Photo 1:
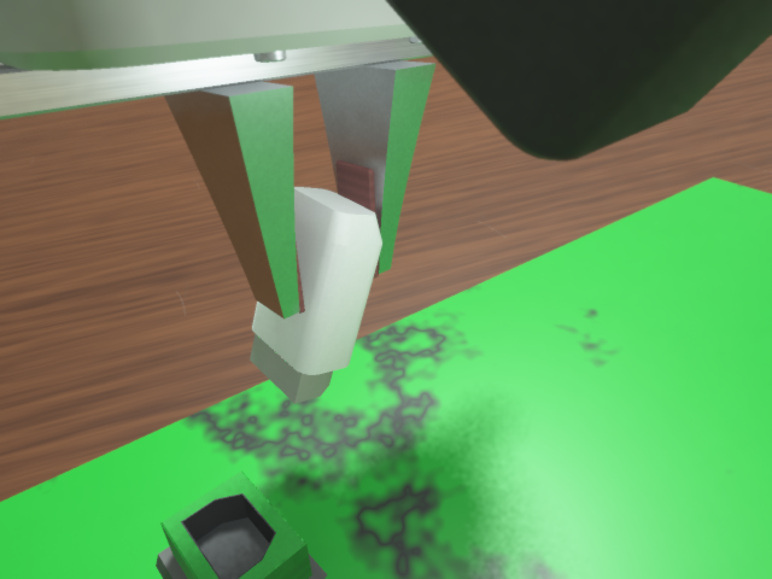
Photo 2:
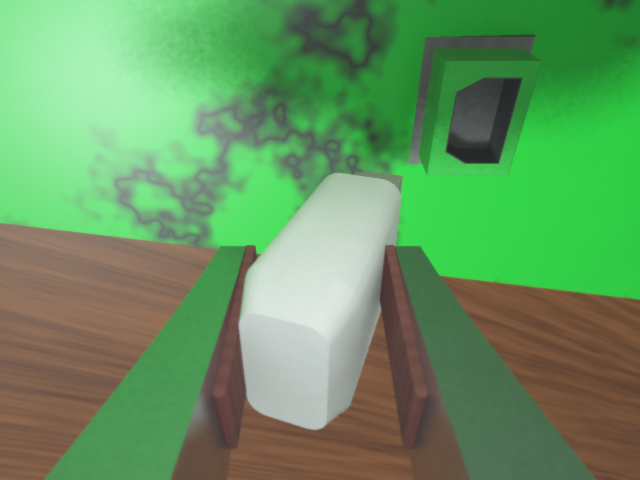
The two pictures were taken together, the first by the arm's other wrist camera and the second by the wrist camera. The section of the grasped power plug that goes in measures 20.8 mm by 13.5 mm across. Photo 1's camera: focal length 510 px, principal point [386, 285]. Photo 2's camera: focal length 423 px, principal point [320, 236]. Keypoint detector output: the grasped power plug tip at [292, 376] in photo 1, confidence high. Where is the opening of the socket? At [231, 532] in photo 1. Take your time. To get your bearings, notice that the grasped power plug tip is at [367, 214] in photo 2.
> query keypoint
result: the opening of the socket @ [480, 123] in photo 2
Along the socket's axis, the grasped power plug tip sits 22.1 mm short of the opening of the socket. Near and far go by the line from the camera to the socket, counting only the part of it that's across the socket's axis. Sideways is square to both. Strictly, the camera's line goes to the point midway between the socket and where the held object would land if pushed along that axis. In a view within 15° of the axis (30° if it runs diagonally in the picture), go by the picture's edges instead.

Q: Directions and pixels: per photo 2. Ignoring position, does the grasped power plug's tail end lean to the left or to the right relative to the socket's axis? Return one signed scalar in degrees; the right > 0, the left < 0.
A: -14

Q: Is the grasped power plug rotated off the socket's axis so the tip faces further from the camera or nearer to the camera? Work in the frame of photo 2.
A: Further

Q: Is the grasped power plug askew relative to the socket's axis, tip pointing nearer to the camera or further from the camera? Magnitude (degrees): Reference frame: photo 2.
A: Further, 14°

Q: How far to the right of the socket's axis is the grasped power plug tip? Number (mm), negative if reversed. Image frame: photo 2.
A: -31.6

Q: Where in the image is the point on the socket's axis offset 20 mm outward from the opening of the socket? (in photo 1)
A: [214, 473]

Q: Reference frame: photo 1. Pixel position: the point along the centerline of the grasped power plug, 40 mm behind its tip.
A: [326, 233]

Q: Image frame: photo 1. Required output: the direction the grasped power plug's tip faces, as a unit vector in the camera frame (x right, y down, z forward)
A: [-0.26, 0.91, 0.33]

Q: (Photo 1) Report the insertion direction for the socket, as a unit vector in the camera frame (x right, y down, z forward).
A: [0.03, 0.87, 0.49]

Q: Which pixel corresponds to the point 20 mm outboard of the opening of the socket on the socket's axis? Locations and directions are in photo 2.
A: [509, 159]

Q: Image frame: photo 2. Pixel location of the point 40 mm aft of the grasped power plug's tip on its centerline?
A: [305, 334]

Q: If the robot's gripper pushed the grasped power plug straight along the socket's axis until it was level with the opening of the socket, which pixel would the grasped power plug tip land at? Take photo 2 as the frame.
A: [360, 168]

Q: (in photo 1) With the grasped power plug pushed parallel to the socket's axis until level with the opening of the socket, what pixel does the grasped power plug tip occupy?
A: [302, 437]
